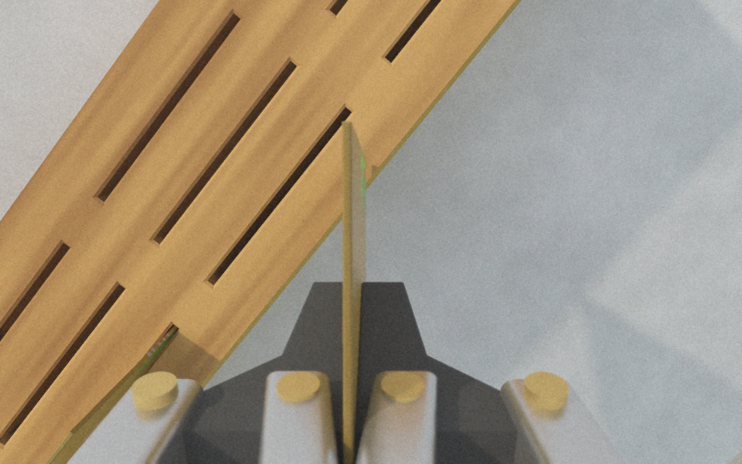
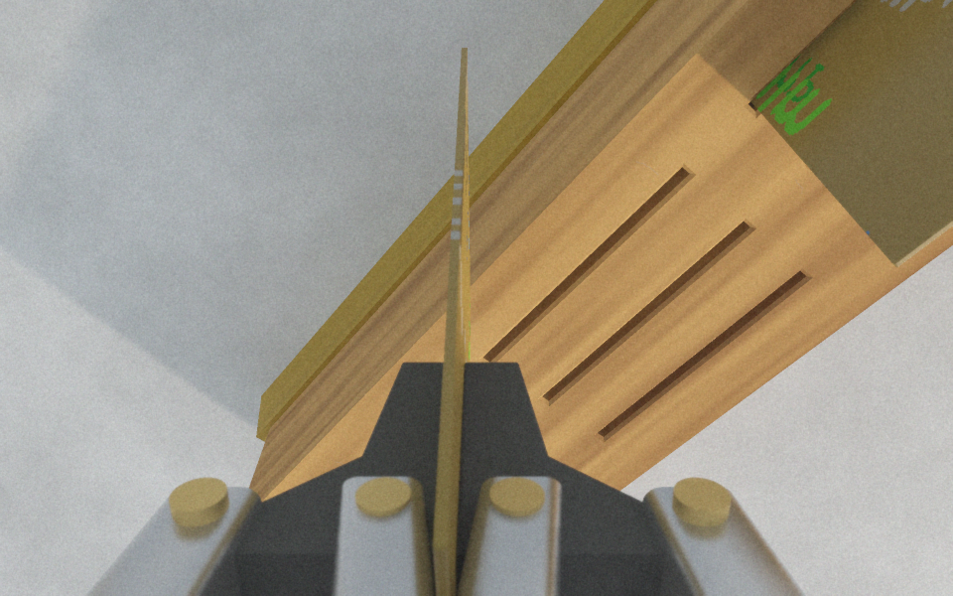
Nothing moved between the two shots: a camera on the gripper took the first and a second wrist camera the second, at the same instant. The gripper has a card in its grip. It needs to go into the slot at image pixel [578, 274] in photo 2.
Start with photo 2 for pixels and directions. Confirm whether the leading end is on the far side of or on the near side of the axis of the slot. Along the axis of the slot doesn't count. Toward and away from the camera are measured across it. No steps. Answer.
Near side

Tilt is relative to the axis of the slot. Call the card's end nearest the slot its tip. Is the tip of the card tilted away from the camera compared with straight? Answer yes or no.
no

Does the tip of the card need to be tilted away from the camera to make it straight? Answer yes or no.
yes

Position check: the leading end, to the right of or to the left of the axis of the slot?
Left

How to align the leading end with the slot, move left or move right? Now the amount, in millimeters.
19.2 mm right

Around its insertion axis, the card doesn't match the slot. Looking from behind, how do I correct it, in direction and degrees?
Clockwise by 39°
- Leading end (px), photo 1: (364, 271)
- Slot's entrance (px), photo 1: (277, 198)
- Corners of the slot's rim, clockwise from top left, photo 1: (344, 107), (350, 113), (214, 285), (207, 280)
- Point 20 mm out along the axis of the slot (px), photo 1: (262, 209)
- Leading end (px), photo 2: (466, 201)
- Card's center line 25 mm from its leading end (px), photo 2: (464, 289)
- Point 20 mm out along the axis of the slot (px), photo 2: (589, 336)
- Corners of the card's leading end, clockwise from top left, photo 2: (461, 56), (467, 56), (470, 315), (465, 315)
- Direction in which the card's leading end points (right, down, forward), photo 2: [0.00, -0.63, 0.78]
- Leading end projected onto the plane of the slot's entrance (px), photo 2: (467, 191)
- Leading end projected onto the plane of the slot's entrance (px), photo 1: (364, 267)
